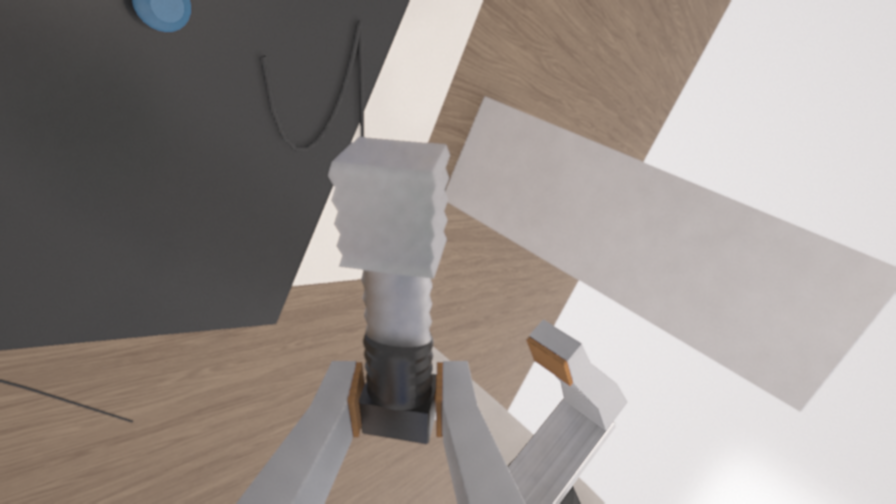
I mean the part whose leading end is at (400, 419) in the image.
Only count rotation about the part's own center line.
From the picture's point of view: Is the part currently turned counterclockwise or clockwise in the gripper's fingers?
clockwise
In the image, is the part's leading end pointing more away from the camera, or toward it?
away
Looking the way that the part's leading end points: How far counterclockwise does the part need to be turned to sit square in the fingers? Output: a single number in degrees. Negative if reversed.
9
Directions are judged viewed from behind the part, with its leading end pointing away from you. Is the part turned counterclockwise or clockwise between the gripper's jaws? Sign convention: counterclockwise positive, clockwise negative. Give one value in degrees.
-9
